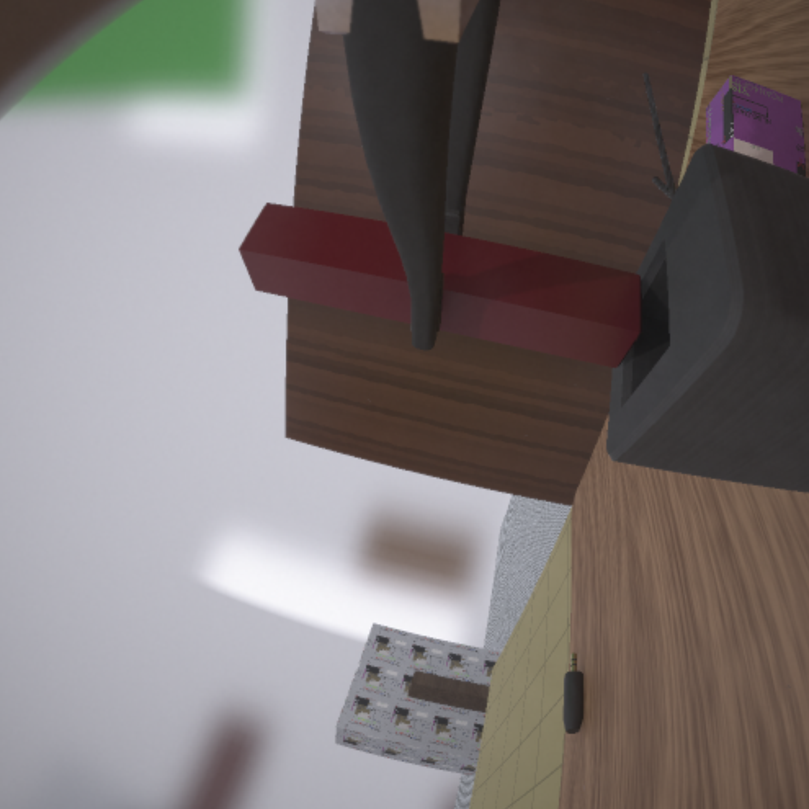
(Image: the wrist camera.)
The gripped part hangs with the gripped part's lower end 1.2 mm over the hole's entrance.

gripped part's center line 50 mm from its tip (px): x=412, y=275
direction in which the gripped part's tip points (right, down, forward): [0.97, 0.21, -0.13]
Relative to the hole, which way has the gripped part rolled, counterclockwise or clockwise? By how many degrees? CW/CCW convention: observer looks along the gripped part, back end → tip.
0°
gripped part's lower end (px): x=631, y=322
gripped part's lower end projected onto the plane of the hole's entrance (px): x=636, y=324
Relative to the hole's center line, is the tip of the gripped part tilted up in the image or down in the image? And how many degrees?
0°
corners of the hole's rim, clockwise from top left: x=662, y=248, x=666, y=342, x=623, y=398, x=627, y=312
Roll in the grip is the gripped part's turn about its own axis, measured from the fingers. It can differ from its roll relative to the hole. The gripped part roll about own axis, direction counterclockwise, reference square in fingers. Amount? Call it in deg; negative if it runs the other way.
0
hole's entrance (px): x=644, y=325
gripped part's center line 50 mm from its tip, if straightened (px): x=412, y=275
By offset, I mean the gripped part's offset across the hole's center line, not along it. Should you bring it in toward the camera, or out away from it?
In toward the camera
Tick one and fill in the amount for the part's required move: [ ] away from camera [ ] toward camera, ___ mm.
Toward camera, 6.4 mm
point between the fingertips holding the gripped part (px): x=438, y=295
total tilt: 0°
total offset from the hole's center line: 6.4 mm
